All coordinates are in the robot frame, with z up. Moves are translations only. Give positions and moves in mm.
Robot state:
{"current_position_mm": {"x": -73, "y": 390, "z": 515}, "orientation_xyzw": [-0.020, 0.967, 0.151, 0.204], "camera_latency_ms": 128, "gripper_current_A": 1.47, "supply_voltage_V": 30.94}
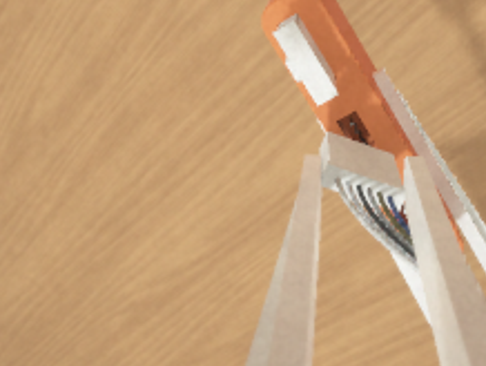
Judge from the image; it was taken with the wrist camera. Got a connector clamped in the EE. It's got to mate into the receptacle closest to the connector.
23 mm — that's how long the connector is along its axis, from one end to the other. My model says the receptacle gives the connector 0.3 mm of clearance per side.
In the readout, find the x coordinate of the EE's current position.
-73 mm
